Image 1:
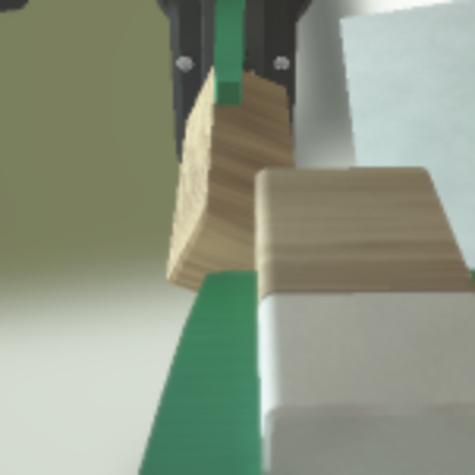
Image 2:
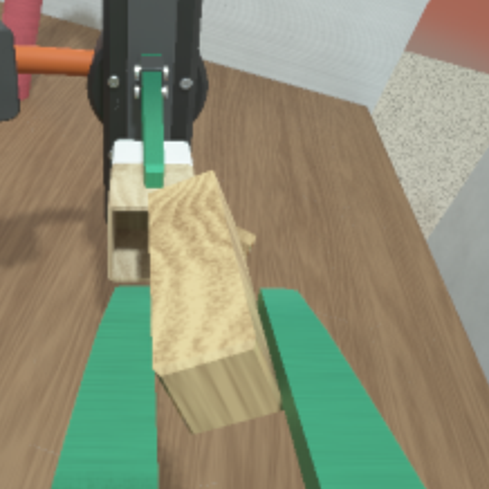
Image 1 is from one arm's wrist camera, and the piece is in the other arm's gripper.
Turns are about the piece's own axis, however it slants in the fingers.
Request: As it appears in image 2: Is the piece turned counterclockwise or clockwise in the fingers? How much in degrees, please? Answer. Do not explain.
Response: counterclockwise, 24°
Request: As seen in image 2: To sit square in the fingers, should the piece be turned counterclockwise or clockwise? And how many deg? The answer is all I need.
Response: clockwise, 24°
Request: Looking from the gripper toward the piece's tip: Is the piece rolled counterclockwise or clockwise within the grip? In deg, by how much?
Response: counterclockwise, 24°
